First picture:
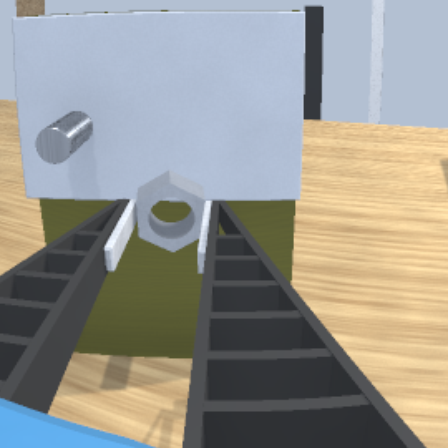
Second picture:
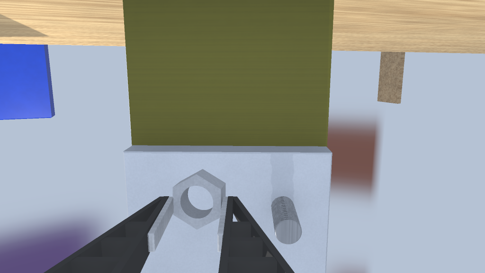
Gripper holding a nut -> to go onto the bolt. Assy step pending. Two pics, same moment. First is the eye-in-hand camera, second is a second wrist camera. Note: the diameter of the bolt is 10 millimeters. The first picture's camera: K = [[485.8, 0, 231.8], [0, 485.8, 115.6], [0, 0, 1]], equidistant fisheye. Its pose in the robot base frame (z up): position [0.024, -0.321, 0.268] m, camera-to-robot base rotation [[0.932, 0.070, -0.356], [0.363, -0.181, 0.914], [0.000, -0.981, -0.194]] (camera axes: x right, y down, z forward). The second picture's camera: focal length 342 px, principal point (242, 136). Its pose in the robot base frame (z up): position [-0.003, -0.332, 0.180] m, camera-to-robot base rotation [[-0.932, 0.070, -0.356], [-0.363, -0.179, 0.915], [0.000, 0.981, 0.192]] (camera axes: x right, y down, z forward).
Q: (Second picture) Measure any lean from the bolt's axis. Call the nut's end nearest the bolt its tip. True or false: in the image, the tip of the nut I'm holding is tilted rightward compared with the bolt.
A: True
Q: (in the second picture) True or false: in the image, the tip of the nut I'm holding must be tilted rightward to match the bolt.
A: False
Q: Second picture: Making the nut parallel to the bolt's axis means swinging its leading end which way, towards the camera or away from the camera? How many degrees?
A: 4° towards
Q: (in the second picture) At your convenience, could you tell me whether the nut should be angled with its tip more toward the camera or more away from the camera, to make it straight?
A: Toward
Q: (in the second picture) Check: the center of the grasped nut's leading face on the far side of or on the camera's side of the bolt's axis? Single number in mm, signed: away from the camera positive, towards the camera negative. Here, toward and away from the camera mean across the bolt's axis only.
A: -13.5
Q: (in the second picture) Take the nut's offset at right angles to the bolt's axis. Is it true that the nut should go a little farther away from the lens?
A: Yes
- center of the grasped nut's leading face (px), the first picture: (170, 203)
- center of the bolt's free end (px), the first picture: (52, 146)
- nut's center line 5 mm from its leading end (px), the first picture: (171, 212)
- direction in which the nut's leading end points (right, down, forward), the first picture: [-0.13, -0.27, 0.95]
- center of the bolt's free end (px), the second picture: (288, 232)
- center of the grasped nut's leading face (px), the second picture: (203, 194)
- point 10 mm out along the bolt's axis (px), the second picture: (291, 246)
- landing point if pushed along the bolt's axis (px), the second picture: (203, 193)
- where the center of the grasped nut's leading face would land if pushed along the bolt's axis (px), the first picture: (171, 201)
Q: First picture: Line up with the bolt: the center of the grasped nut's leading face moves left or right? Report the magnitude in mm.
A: 30.2 mm left
